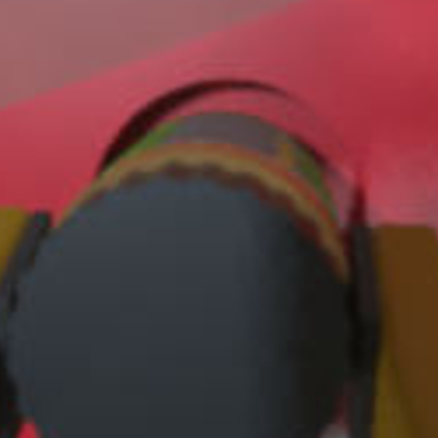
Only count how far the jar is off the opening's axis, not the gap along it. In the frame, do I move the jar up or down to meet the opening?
up

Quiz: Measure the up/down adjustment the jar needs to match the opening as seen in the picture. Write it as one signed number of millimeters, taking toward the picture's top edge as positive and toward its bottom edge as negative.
+1 mm

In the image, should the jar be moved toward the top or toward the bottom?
Top

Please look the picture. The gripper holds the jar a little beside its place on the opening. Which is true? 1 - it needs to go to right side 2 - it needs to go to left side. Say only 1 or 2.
1

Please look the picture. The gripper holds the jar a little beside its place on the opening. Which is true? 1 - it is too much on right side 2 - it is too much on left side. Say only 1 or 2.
2

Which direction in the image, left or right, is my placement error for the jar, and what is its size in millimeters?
Left, 1 mm
